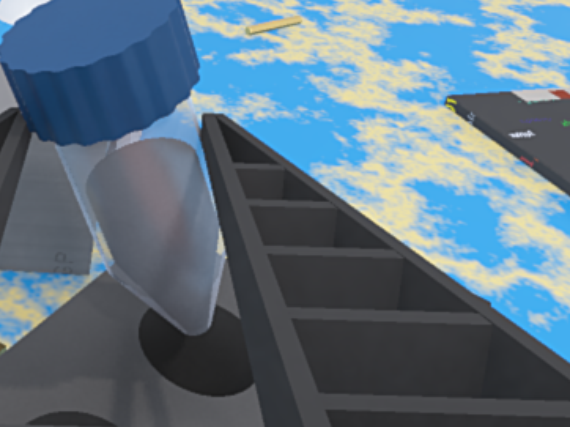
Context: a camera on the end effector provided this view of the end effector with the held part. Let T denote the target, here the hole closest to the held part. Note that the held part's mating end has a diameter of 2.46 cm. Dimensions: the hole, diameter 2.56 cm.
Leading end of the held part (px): (196, 323)
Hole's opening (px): (200, 344)
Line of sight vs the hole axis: 46.5 degrees
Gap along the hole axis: 3.2 mm
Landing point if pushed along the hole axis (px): (191, 335)
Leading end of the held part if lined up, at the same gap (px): (205, 332)
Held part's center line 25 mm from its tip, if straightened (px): (232, 228)
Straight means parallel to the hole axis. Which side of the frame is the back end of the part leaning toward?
Left
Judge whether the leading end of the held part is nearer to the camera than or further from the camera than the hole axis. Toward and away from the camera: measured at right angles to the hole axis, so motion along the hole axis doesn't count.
Further
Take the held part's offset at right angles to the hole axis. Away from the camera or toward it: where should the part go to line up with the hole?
Toward it
